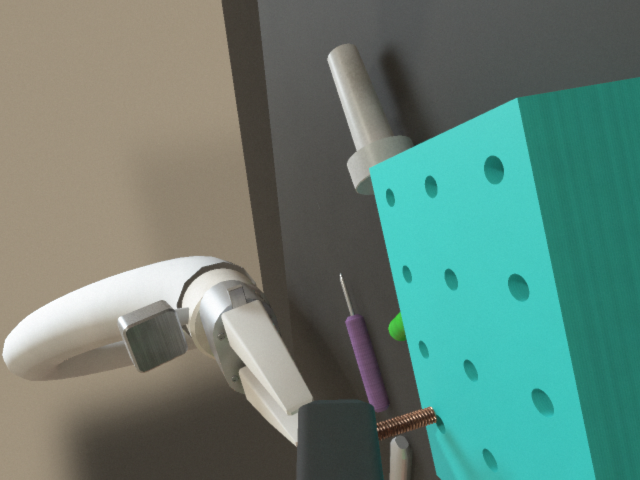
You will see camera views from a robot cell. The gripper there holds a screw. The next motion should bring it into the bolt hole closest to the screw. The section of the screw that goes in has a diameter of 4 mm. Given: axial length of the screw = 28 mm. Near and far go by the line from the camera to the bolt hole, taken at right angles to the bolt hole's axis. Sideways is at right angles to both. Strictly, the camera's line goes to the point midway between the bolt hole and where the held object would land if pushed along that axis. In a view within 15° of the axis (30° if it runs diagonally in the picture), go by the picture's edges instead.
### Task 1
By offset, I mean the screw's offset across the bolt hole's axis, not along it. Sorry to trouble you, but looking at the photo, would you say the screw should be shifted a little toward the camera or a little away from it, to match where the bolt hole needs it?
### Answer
toward
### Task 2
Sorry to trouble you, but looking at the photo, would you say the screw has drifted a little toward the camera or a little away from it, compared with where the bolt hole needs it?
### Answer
away
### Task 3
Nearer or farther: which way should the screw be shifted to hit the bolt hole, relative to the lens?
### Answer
Nearer
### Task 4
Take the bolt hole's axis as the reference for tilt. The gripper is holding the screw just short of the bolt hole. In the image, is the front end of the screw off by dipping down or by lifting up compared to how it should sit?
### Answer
down
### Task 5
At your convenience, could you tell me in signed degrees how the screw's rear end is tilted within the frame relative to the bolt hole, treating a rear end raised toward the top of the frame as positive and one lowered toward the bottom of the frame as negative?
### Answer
+3°
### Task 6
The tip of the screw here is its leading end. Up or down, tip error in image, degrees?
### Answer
Down 3°
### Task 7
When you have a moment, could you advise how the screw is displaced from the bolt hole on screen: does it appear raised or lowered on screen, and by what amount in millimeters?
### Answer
Raised, 2.5 mm
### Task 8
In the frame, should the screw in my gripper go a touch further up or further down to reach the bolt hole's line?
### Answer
down
